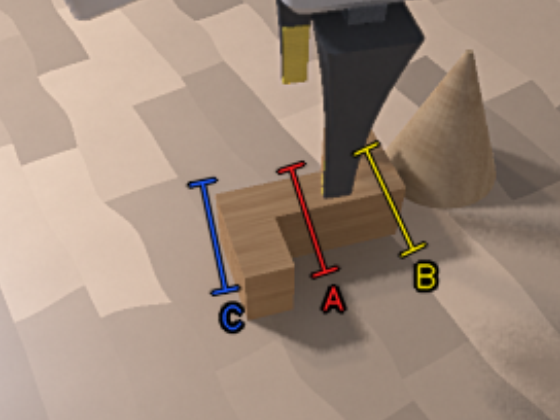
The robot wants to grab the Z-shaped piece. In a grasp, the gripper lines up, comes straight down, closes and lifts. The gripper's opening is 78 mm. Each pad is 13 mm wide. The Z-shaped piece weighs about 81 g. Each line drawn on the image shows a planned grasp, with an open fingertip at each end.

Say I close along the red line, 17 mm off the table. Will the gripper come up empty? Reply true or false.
false
